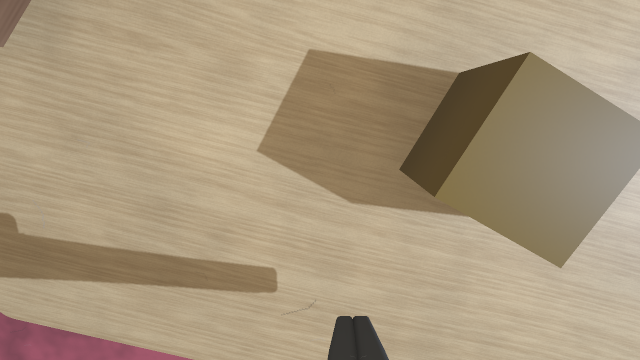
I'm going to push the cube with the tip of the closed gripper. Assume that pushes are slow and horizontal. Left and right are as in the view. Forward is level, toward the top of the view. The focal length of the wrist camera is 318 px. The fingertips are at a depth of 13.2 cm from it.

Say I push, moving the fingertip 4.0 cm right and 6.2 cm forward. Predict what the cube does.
It slides, and turns clockwise by about 10° (seen from above).
